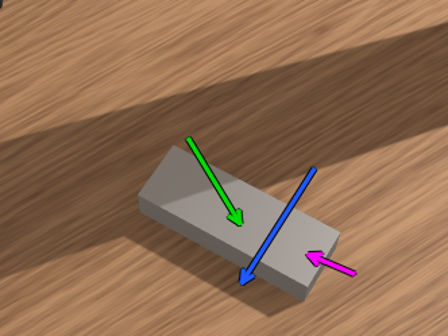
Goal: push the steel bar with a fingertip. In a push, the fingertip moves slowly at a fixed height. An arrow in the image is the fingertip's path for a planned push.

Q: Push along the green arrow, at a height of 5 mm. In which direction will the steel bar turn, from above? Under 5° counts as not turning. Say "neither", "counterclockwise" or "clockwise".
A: counterclockwise
